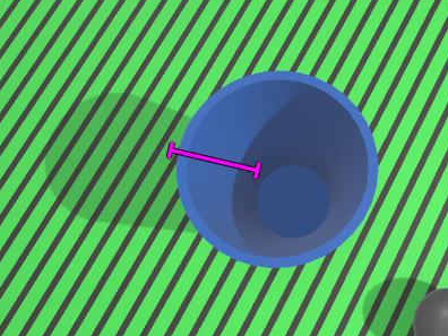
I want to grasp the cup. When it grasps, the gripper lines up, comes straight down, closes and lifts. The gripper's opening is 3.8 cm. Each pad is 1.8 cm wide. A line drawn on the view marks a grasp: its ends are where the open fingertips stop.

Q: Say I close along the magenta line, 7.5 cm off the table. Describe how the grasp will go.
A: It's held firmly, and lifts cleanly.
